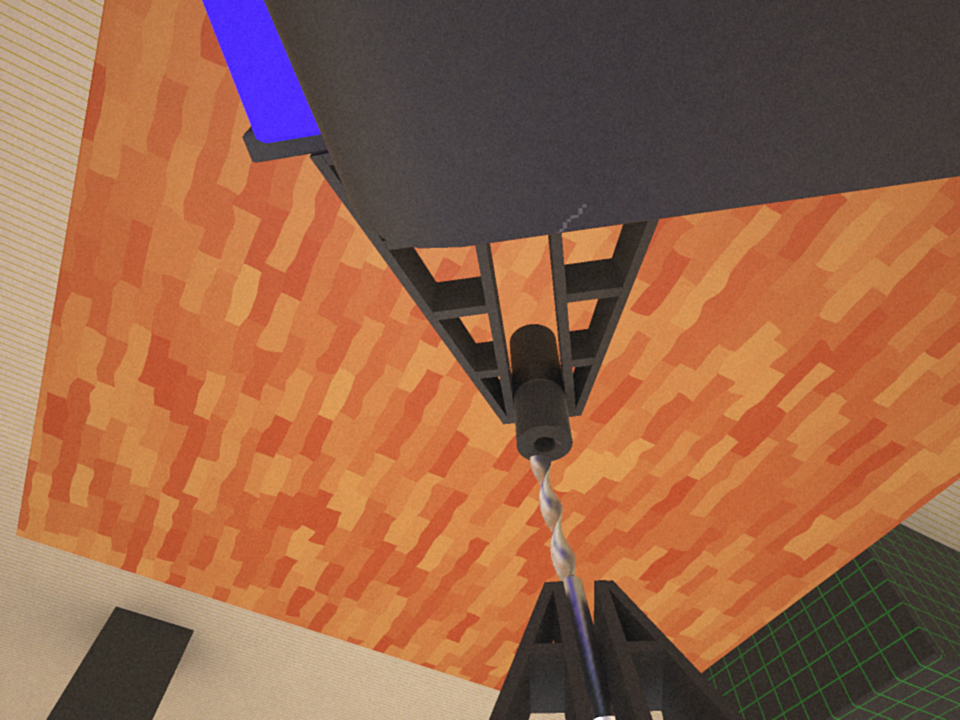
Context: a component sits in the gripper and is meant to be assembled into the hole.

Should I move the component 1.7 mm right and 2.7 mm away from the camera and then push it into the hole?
Not yet. That move goes the wrong way. Tilt the component's rear end 6.0° left, pivoting on its leading end. Shift the component 1.7 mm right and 2.7 mm toward the camera. Then slide it straight in.
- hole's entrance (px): (544, 444)
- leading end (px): (539, 458)
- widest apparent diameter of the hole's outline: 23 px
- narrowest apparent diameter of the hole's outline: 15 px
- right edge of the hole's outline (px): (556, 443)
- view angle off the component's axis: 51.7°
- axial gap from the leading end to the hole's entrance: 2.1 mm
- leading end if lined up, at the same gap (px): (545, 450)
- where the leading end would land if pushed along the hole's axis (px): (539, 451)
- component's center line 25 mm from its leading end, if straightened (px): (548, 543)
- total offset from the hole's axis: 3.2 mm
